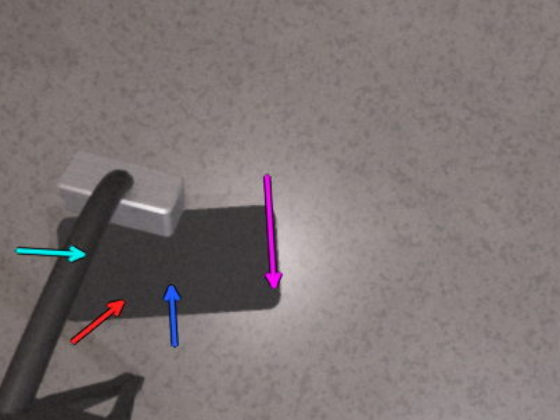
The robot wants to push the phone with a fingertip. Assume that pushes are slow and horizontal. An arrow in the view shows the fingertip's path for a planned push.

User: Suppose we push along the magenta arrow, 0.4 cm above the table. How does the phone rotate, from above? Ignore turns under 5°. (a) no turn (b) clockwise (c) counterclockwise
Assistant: b

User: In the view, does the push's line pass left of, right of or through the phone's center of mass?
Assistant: Right of it

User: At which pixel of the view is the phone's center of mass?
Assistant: (170, 263)

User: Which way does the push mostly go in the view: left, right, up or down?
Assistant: down

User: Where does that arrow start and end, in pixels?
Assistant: From (267, 176) to (274, 285)
